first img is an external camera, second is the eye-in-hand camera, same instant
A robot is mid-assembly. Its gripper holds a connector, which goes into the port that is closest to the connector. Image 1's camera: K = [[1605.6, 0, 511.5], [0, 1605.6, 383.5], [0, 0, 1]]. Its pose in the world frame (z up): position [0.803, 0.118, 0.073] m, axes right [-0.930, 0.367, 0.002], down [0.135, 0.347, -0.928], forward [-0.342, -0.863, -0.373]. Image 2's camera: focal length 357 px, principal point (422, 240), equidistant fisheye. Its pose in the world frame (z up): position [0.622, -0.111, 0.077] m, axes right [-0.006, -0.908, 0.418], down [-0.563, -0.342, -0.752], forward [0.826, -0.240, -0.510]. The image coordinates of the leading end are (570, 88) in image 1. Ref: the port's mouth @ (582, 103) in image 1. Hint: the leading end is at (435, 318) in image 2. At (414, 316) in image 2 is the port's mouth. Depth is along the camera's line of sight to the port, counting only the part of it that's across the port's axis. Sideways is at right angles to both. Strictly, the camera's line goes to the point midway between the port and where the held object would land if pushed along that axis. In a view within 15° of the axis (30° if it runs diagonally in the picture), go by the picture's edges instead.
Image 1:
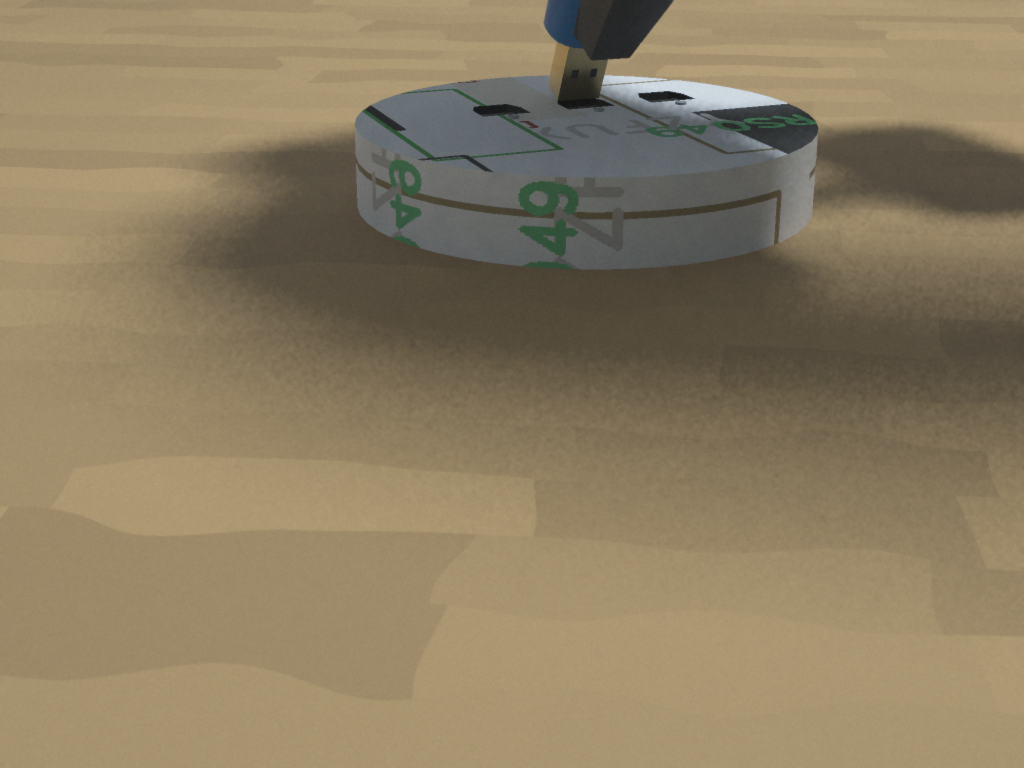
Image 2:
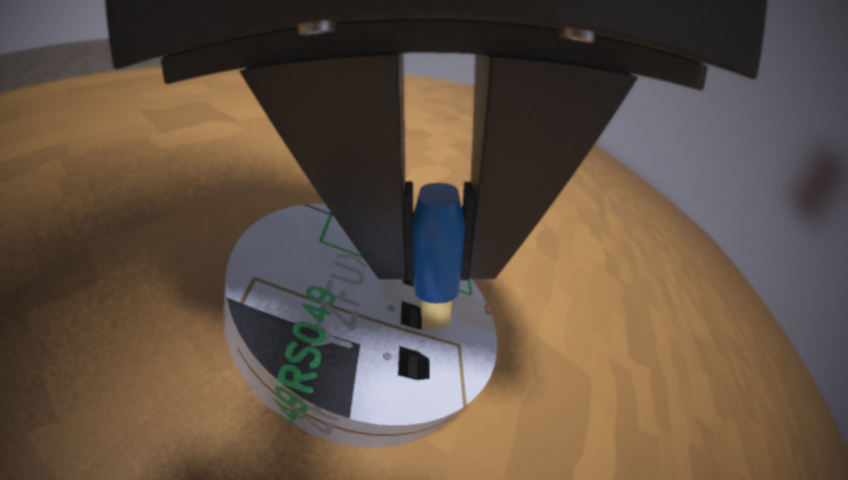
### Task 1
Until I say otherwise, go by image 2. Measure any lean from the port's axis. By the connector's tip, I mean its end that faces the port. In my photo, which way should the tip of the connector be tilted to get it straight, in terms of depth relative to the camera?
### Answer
Toward the camera

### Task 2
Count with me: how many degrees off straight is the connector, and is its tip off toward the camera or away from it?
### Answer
11 degrees, away from the camera.
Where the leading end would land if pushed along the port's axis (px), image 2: (432, 322)

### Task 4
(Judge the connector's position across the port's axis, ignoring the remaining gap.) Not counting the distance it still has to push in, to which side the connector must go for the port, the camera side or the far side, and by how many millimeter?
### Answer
To the camera side, 2 mm.

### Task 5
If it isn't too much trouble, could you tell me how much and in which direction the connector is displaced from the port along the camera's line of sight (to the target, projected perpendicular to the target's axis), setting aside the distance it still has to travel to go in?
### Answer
2 mm away from the camera

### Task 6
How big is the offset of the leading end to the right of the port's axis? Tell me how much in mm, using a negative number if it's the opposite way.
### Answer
5

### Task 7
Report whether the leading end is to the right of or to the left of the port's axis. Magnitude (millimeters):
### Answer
Right, 5 mm
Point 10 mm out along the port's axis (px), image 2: (431, 291)
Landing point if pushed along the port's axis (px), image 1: (570, 97)
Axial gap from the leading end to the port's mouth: 2 mm

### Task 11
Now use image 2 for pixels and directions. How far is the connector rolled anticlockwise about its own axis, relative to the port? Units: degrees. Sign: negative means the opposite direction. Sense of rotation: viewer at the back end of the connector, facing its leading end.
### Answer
0
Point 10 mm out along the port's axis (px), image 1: (583, 45)
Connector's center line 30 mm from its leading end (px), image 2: (438, 221)
